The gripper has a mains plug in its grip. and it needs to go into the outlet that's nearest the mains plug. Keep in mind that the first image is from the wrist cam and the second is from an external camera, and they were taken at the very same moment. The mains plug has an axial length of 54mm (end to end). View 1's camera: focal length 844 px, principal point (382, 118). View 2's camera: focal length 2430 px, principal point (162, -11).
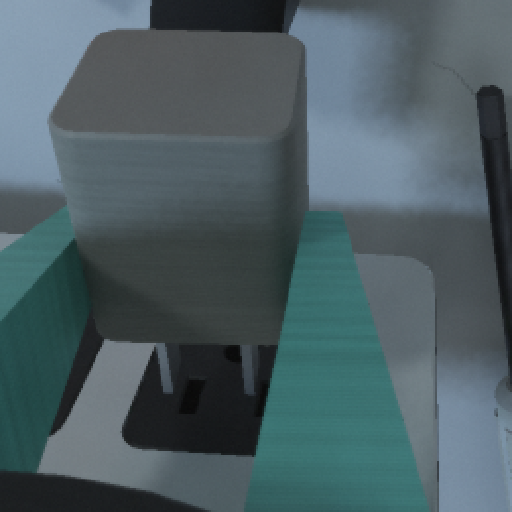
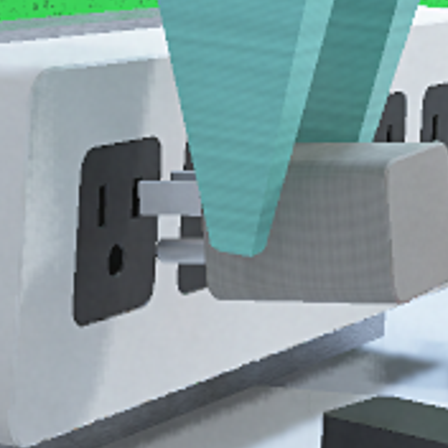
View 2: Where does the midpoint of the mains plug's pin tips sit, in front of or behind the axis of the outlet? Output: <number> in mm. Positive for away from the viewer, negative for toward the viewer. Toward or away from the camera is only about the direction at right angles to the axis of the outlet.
1.5
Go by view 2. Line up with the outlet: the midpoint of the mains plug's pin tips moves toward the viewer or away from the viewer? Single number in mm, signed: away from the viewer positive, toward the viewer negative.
-1.5
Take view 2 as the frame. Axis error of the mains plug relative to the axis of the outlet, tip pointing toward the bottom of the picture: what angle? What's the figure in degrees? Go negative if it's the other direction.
7
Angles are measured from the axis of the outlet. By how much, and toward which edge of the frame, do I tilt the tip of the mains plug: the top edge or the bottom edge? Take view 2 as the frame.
7° toward the top edge
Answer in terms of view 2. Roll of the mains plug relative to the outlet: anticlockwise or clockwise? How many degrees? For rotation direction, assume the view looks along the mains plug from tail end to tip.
anticlockwise, 3°
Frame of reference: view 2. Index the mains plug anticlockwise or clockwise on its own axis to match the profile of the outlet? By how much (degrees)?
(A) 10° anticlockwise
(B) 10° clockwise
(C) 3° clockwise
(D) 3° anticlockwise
C
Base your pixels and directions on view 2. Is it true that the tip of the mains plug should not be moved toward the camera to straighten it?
No
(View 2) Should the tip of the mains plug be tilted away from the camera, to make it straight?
No
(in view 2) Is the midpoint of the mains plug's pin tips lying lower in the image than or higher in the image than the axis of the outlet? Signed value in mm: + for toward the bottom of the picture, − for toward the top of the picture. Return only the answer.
-3.1
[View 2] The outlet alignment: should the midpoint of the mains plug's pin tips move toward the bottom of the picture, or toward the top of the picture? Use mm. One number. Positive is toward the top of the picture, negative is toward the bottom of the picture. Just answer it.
-3.1
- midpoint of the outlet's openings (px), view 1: (235, 373)
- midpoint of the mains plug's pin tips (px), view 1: (217, 352)
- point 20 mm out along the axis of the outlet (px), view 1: (229, 282)
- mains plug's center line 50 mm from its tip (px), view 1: (188, 103)
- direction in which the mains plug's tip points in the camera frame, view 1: [-0.04, 0.82, 0.58]
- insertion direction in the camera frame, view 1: [-0.04, 0.88, 0.47]
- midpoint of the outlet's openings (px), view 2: (118, 229)
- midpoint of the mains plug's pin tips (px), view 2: (158, 219)
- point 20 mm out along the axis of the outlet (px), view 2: (212, 244)
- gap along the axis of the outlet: 7.3 mm
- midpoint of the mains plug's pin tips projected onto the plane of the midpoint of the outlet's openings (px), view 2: (124, 214)
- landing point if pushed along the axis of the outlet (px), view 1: (220, 385)
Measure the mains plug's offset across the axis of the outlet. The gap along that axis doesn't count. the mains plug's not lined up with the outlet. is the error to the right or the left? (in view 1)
to the left
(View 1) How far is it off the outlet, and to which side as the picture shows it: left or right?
2.7 mm to the left
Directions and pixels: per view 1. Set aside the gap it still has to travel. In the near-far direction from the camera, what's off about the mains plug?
It's too near the camera.
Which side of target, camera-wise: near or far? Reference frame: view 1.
Near.
